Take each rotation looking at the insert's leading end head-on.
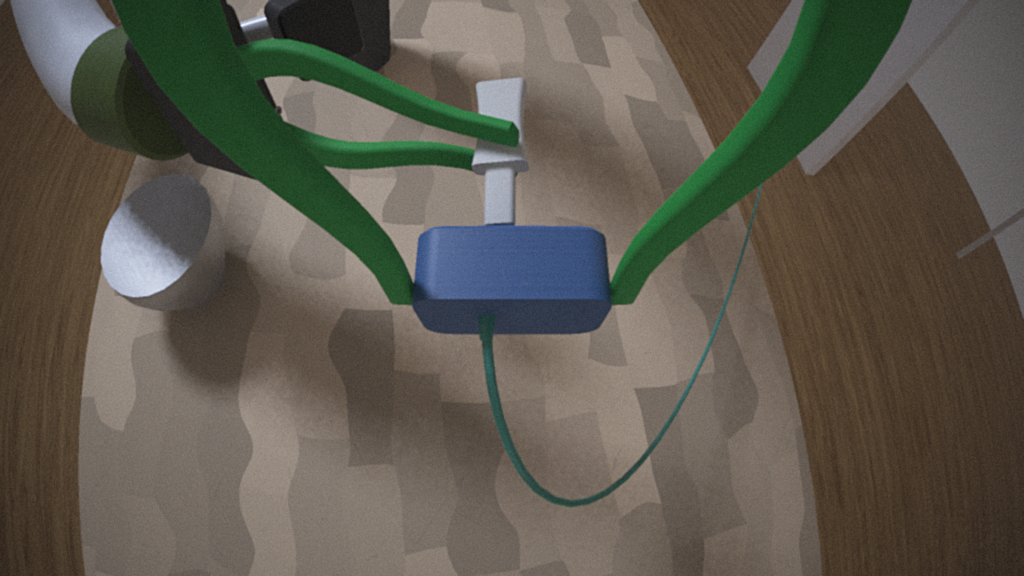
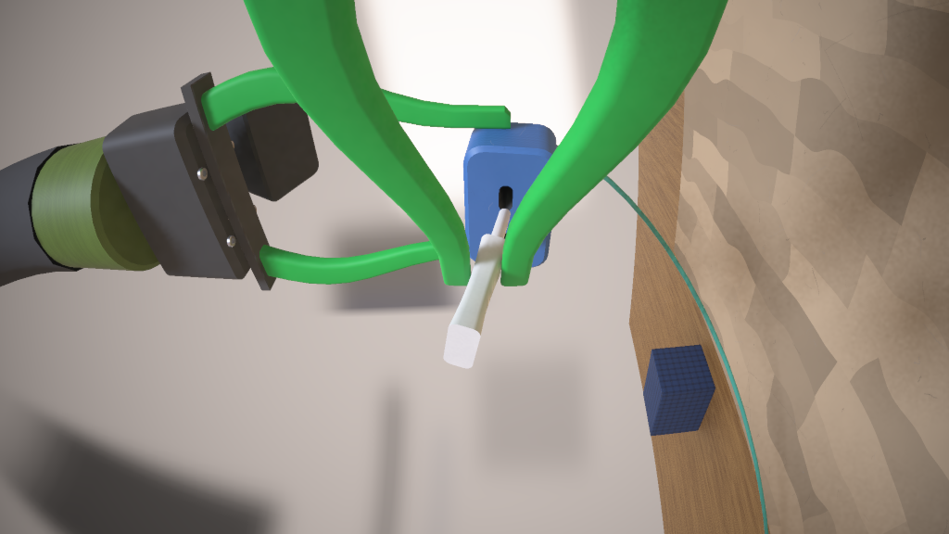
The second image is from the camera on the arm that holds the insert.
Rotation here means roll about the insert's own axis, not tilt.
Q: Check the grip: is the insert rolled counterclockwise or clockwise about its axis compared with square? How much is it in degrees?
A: Counterclockwise, 9°
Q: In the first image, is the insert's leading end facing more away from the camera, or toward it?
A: Toward
